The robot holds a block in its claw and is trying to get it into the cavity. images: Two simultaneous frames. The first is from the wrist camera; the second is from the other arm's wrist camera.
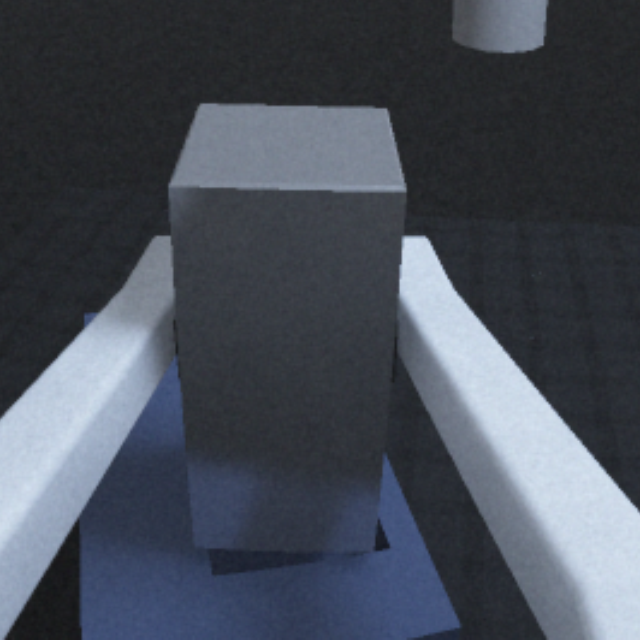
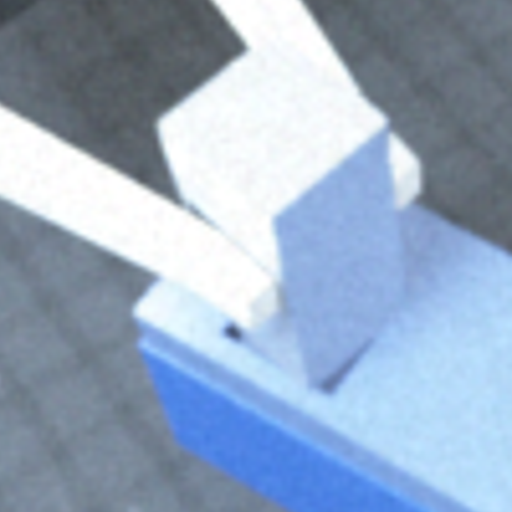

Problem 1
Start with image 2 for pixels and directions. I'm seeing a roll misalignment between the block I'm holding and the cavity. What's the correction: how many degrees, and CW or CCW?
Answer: 12° CCW
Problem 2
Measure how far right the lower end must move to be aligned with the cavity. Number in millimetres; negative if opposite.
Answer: 0
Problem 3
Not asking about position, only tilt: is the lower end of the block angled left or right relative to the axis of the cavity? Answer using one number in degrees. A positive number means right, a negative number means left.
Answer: 1
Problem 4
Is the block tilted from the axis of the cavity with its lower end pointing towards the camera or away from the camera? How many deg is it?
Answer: away, 1°
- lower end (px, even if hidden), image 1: (286, 492)
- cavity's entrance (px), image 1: (286, 502)
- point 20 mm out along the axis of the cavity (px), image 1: (283, 421)
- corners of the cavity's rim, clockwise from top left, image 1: (193, 456), (347, 437), (390, 548), (212, 576)
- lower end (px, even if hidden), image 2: (313, 311)
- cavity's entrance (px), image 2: (313, 315)
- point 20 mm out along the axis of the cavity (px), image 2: (304, 265)
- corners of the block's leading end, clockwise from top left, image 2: (223, 312), (316, 234), (403, 310), (310, 391)
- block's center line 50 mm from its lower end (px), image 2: (285, 178)
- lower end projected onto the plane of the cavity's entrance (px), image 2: (314, 316)
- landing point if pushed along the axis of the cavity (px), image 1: (286, 501)
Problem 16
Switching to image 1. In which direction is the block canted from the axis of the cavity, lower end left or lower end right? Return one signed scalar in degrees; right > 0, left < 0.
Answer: -1
